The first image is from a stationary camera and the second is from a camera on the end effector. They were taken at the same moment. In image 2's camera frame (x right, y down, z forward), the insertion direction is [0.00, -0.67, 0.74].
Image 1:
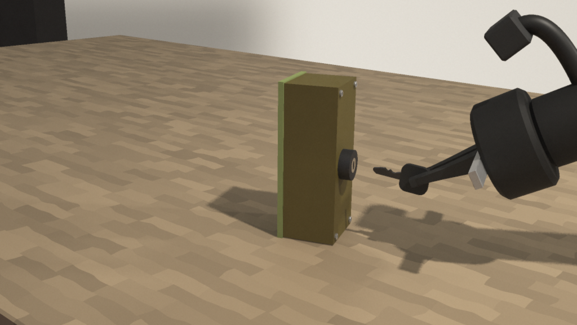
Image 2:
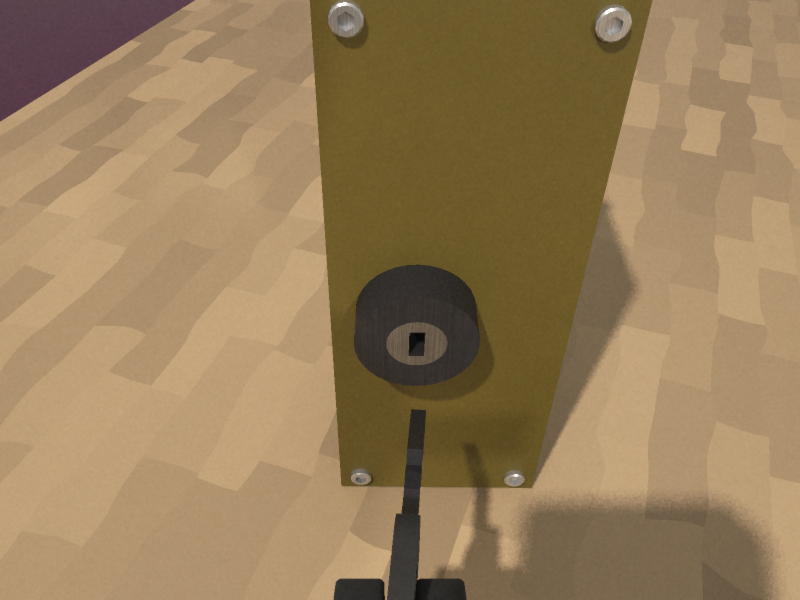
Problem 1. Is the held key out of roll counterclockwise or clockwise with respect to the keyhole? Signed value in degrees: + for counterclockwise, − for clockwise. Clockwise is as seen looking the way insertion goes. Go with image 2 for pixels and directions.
1
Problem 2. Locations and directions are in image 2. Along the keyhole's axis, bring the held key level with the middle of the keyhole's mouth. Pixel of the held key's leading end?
(416, 346)
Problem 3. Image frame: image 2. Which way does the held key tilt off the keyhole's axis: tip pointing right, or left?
Right
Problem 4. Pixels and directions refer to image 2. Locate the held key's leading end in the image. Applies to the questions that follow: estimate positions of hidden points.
(418, 412)
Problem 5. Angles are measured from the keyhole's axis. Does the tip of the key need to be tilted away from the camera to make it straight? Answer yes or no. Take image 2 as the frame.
yes
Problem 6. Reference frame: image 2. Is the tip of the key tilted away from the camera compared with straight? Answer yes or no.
no
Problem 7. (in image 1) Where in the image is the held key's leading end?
(373, 168)
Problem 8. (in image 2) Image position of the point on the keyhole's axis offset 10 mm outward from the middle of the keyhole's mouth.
(417, 381)
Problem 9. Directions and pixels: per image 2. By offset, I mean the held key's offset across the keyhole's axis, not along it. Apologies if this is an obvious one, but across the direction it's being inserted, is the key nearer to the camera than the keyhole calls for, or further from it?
further
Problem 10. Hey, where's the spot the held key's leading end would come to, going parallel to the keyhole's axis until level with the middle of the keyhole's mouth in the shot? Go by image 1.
(353, 166)
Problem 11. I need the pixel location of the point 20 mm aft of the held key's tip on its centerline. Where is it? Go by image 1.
(396, 174)
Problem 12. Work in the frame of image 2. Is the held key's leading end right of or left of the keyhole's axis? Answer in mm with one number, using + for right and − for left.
0.0
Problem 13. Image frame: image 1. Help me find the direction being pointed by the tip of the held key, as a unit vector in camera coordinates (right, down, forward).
[-0.89, -0.24, 0.38]
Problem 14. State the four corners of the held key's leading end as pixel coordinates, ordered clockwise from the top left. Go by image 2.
(411, 409), (426, 410), (425, 415), (411, 414)
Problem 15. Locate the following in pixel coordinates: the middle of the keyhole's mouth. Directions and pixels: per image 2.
(416, 344)
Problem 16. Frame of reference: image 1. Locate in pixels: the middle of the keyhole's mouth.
(353, 165)
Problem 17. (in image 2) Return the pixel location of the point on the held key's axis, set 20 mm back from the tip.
(410, 514)
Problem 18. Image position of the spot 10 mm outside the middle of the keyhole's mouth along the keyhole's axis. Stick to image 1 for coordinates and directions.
(365, 166)
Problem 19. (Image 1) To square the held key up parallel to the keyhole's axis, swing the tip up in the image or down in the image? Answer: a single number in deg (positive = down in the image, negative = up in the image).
7
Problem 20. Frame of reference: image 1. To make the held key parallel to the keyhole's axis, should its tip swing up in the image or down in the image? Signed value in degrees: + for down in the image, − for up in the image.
7
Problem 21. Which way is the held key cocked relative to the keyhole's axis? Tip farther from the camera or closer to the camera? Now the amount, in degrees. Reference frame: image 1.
3 degrees farther
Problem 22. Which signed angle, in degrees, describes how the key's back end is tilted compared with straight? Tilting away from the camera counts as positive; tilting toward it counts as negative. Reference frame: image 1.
-3°
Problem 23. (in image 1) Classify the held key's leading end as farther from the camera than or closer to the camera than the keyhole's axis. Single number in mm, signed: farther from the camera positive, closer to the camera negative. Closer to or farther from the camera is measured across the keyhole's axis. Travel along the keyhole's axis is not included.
0.3
